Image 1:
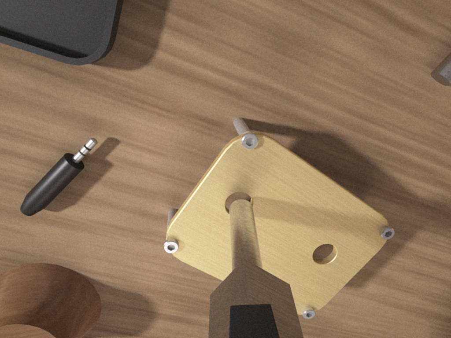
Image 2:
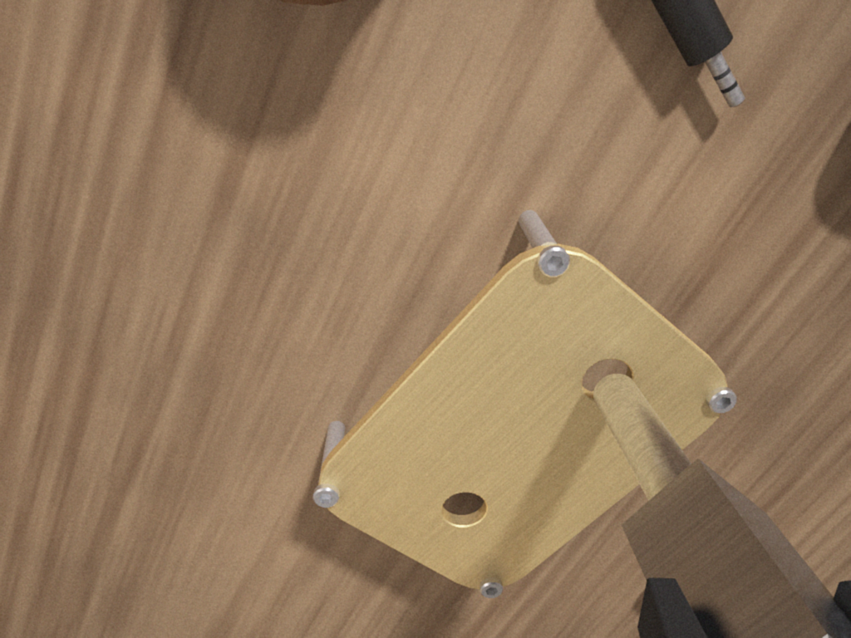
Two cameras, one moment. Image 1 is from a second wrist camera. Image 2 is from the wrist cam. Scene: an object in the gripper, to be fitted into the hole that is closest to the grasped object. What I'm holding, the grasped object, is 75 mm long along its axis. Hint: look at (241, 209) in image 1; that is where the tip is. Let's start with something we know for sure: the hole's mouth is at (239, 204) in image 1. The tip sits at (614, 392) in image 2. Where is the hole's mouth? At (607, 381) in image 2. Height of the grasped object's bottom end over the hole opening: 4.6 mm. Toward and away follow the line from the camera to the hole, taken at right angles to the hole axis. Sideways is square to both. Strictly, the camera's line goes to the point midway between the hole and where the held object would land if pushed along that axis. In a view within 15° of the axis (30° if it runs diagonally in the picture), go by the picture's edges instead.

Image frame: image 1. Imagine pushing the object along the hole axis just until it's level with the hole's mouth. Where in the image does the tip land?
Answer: (239, 204)

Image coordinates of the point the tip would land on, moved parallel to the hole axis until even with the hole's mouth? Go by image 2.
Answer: (608, 381)

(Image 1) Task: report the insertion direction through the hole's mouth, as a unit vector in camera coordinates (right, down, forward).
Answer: [-0.12, -0.39, 0.91]

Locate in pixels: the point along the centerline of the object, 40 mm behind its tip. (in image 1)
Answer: (248, 282)

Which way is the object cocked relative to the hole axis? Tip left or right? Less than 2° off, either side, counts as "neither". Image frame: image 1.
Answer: Right

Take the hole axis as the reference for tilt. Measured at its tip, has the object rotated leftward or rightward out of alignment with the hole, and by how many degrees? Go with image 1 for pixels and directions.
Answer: Rightward, 6°

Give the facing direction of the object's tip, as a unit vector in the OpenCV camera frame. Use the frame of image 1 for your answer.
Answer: [-0.01, -0.43, 0.90]

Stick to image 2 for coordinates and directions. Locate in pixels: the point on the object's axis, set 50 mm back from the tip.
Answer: (713, 551)

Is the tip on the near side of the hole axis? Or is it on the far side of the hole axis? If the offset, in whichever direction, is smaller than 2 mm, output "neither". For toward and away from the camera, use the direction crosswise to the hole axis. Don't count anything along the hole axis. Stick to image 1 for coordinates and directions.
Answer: neither

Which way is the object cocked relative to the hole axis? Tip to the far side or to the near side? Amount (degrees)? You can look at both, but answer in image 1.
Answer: 0°

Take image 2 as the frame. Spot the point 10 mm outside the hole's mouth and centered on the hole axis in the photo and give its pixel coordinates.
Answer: (621, 406)

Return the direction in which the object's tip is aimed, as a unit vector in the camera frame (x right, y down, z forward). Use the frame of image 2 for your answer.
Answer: [0.00, -0.36, 0.93]
